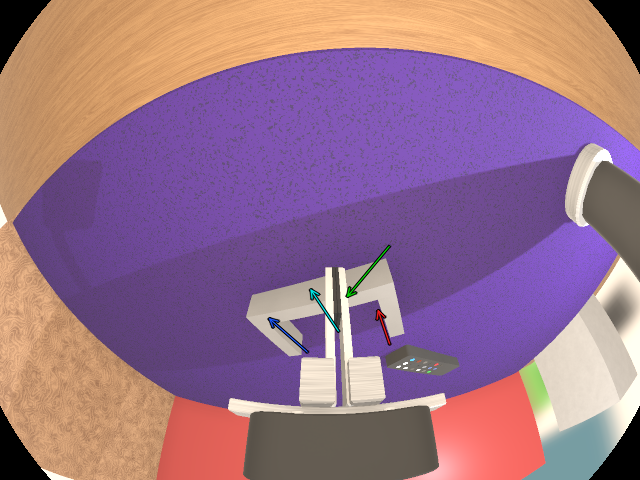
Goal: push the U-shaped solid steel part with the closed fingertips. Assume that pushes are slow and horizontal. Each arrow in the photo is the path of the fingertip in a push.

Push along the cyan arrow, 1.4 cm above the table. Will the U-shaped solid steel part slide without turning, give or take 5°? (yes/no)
yes
